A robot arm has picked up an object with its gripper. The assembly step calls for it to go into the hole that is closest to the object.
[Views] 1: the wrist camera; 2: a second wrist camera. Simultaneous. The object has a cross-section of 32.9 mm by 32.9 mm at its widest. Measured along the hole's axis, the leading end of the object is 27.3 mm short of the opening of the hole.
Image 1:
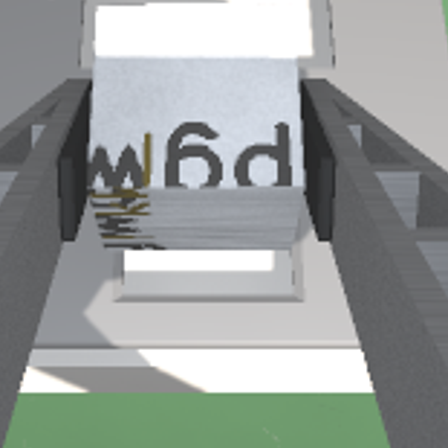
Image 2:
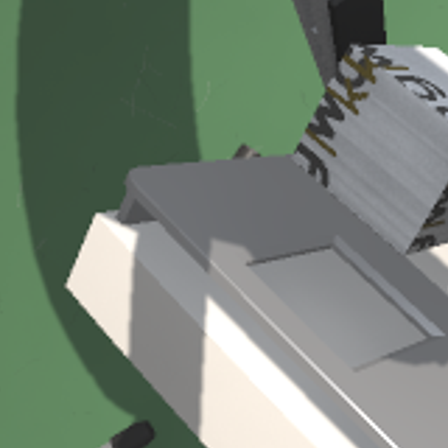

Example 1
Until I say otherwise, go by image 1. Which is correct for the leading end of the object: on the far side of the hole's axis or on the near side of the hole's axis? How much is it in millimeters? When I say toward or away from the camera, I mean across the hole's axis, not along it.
Near side, 2.7 mm
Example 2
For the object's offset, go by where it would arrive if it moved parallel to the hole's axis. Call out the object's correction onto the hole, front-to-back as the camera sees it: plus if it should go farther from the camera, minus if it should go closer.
+2.7 mm
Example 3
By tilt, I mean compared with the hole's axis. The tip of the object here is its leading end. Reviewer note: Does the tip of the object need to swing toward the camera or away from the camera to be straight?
The tip needs to swing 2° toward the camera.
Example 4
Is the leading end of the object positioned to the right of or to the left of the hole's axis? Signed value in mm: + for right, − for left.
-2.0
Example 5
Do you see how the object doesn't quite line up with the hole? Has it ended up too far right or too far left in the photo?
It's ended up too far left.
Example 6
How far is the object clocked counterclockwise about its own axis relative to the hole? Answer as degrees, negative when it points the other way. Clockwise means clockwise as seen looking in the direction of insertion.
0
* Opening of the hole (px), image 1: (207, 213)
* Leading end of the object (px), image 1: (198, 165)
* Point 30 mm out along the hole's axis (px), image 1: (209, 145)
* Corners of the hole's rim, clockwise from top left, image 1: (128, 140), (286, 140), (294, 292), (122, 292)
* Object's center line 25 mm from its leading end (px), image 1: (195, 100)
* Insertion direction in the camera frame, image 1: [0.00, 0.49, 0.87]
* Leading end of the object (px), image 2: (389, 197)
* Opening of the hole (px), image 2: (344, 296)
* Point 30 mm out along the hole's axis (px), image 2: (409, 192)
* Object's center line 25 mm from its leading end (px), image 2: (445, 100)
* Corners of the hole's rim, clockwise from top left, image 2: (246, 258), (336, 239), (435, 331), (353, 364)
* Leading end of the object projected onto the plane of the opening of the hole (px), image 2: (331, 292)
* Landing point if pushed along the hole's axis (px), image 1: (197, 225)
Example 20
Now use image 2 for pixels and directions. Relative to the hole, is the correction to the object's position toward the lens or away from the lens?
Away from the lens
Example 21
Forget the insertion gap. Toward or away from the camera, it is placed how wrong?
Too much toward the camera
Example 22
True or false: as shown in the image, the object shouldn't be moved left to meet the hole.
True
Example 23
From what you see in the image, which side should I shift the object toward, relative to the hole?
The right
